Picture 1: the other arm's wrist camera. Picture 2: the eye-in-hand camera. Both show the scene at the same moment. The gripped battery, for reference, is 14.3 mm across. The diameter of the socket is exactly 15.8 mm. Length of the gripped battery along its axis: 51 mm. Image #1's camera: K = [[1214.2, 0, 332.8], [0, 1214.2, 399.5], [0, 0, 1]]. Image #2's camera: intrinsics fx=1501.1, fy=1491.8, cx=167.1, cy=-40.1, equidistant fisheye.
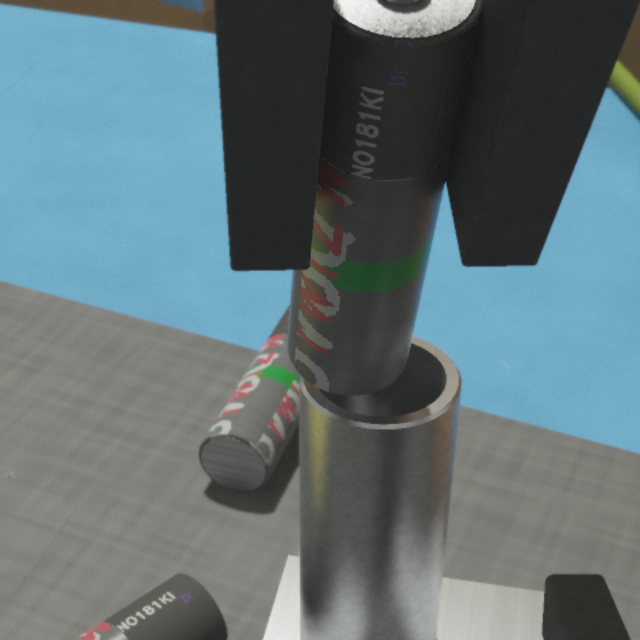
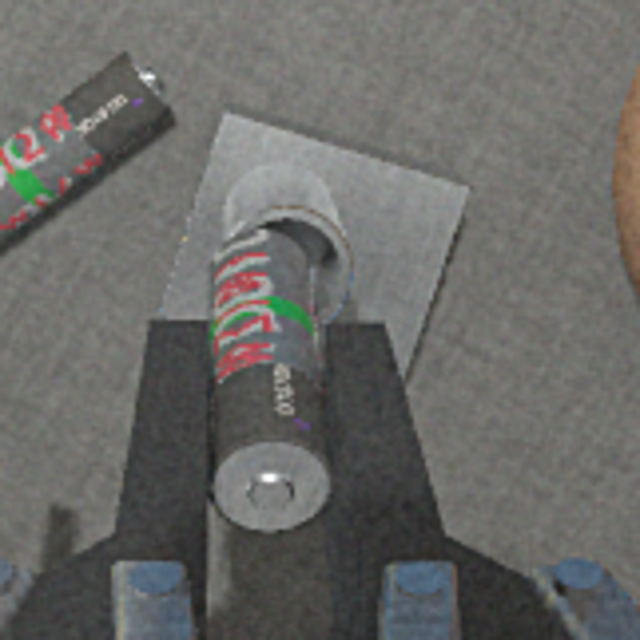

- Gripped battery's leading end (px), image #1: [347, 347]
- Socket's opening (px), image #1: [380, 375]
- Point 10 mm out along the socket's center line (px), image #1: [384, 305]
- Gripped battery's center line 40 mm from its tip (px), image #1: [385, 80]
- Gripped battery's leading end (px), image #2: [259, 272]
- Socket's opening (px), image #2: [286, 271]
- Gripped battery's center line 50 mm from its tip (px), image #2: [270, 487]
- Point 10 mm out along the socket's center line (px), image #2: [288, 285]
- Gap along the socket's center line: 0.39 cm
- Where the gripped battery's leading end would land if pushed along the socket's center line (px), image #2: [258, 267]
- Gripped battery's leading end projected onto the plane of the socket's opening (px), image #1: [347, 374]

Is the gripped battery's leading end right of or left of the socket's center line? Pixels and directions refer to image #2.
Left

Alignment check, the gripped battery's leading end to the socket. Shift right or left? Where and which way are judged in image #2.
Right

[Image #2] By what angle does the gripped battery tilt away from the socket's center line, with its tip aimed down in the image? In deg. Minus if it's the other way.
-18

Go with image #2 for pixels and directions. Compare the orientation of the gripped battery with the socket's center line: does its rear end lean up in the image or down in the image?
Down

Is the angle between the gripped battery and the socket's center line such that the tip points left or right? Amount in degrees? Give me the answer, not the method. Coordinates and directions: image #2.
Left, 1 deg
